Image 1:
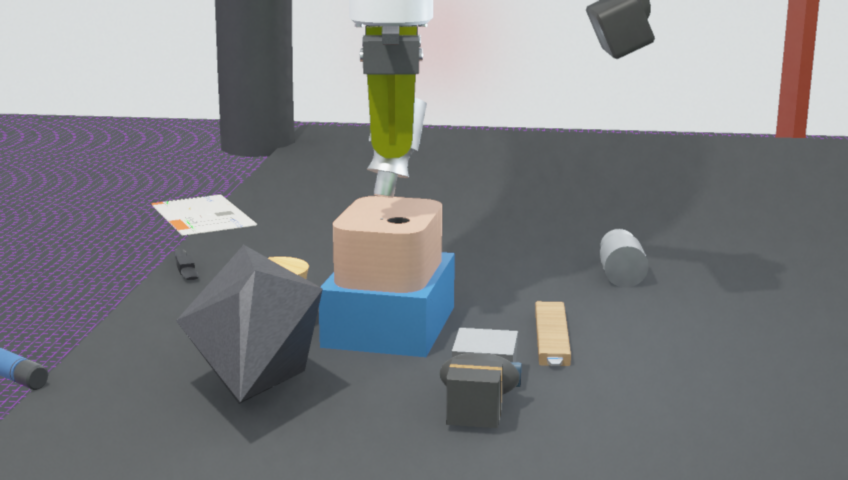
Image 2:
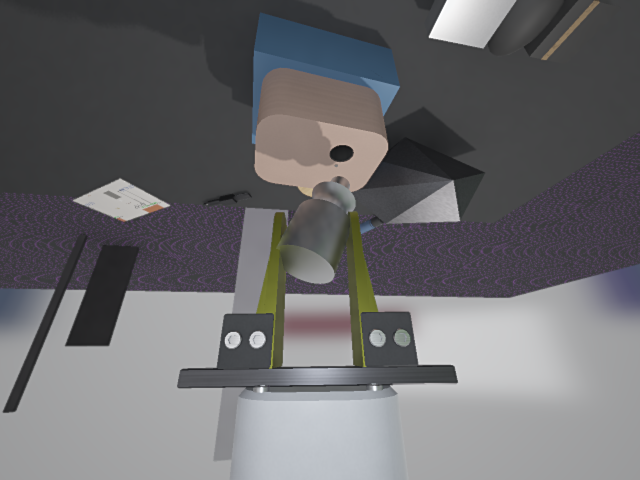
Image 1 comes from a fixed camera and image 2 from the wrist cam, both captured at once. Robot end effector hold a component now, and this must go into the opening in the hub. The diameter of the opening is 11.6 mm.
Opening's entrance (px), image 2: [341, 153]
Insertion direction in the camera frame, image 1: [0.00, 0.95, 0.31]

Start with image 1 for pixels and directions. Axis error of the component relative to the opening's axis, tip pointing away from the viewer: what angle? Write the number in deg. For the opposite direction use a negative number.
-21

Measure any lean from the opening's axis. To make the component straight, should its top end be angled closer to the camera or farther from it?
It should be angled closer to the camera.
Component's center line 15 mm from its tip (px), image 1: [388, 168]

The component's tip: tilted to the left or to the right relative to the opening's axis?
Left
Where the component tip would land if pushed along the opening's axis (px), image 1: [383, 220]
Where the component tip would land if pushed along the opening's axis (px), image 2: [339, 164]
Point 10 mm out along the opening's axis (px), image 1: [398, 202]

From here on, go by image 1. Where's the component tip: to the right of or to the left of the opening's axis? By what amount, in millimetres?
Left, 7.8 mm

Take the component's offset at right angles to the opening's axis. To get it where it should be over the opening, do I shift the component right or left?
right
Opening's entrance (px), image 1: [398, 220]
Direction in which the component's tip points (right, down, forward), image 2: [0.34, -0.75, 0.57]
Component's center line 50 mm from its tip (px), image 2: [305, 260]
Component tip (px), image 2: [340, 184]
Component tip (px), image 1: [383, 196]
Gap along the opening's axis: 13.3 mm
